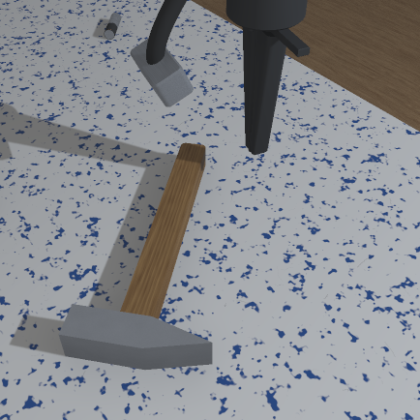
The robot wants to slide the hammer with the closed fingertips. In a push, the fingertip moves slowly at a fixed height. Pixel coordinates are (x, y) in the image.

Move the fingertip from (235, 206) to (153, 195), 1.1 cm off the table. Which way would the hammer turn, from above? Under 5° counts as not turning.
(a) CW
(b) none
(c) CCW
c
